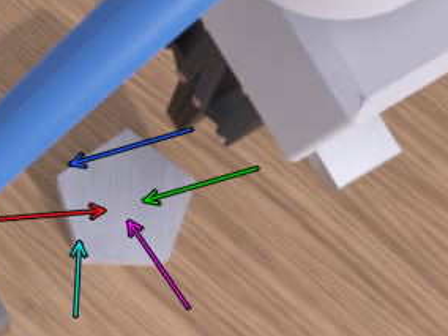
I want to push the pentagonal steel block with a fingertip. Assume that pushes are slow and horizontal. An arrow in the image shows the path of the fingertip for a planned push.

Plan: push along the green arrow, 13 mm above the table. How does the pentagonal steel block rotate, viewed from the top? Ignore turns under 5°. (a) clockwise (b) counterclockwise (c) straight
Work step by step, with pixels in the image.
The push goes from [257, 168] to [144, 200].
In the image, it goes mostly left.
The center of mass is at [122, 206].
The push's line passes through the center of mass.
Pushing left, through the center of mass, slides it with almost no turn.
Answer: c
